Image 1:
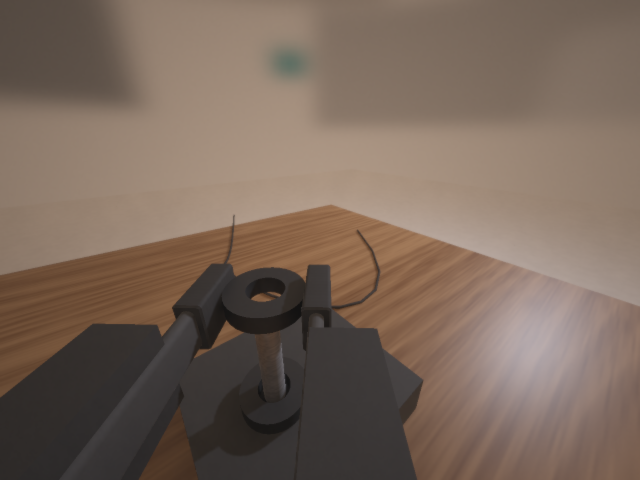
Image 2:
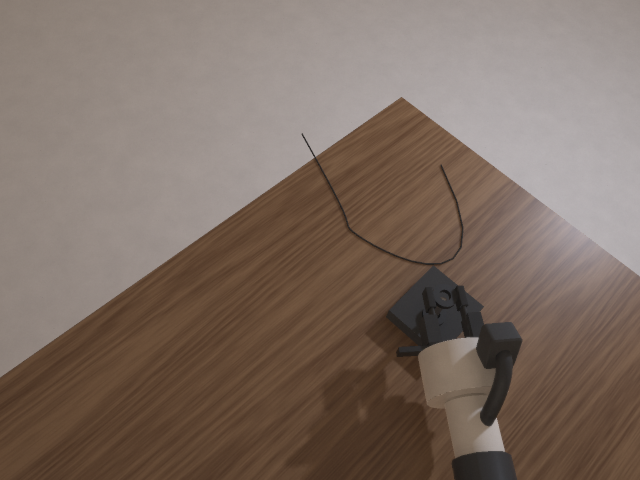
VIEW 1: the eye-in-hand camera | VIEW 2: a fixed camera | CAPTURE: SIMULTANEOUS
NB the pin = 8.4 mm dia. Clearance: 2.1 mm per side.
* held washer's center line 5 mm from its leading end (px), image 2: (444, 295)
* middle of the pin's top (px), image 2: (443, 300)
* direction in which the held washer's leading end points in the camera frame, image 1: [-0.03, 0.91, 0.42]
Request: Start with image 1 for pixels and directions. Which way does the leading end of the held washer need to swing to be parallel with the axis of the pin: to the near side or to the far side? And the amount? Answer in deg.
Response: near side, 1 degree
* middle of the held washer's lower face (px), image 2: (443, 297)
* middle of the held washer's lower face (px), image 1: (266, 303)
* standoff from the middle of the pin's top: 0.6 mm
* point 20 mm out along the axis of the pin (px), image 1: (257, 255)
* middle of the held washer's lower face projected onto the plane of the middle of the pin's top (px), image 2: (443, 297)
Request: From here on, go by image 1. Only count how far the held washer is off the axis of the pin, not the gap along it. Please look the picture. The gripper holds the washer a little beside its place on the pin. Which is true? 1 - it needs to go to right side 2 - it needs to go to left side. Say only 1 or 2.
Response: 2
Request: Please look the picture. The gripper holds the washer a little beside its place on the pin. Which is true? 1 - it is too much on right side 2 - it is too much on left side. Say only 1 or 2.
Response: 1
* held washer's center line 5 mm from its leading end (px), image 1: (265, 291)
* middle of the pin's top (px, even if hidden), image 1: (264, 310)
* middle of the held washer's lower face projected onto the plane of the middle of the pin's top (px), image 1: (267, 305)
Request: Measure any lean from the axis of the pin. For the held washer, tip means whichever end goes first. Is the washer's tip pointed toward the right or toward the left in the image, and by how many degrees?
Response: Toward the left, 2°
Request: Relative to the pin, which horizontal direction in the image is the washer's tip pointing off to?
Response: Left
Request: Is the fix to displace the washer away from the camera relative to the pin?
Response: No
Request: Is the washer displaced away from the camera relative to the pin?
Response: Yes
